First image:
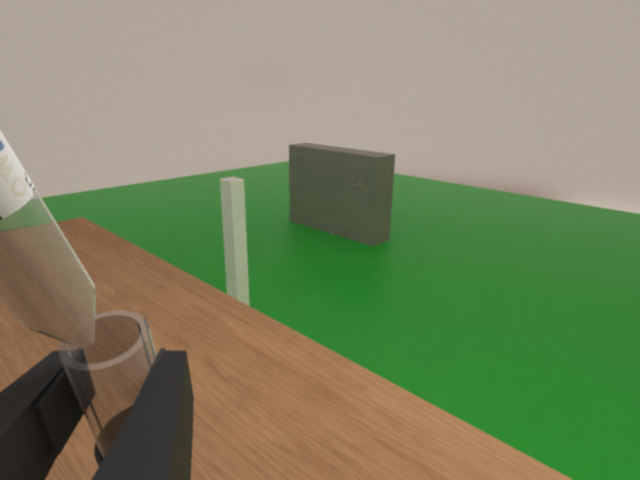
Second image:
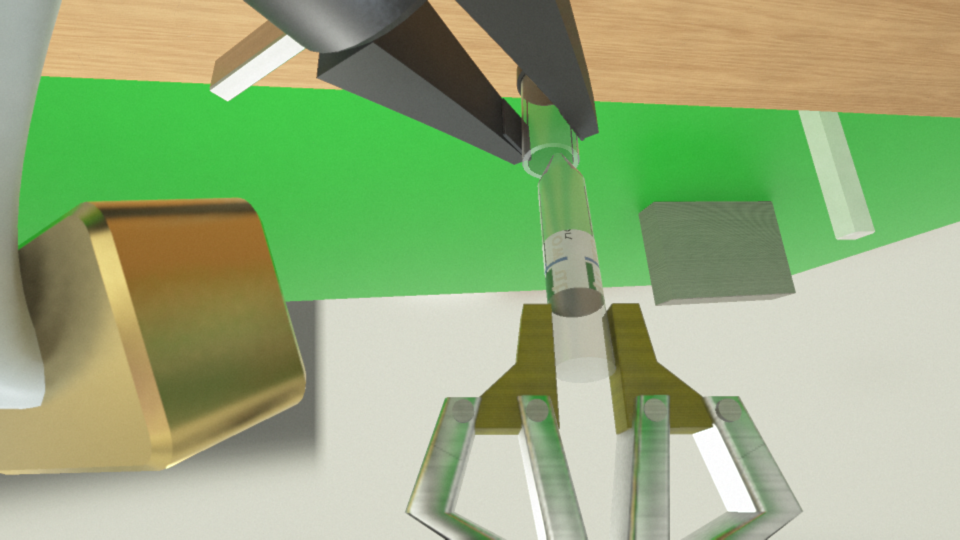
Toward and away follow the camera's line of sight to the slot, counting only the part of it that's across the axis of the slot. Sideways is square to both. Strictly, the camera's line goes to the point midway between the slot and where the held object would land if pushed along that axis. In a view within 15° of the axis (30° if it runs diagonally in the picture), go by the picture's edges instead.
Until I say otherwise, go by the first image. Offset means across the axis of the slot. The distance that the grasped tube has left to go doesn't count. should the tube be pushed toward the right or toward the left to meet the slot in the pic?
toward the right
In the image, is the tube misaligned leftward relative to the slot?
Yes
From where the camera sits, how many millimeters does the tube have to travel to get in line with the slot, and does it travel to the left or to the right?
4 mm, to the right
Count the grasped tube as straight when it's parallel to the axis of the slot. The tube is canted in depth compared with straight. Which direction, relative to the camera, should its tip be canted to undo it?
Toward the camera
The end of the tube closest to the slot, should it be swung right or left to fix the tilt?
It should be swung left.
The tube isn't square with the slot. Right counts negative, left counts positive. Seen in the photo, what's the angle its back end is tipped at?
10°
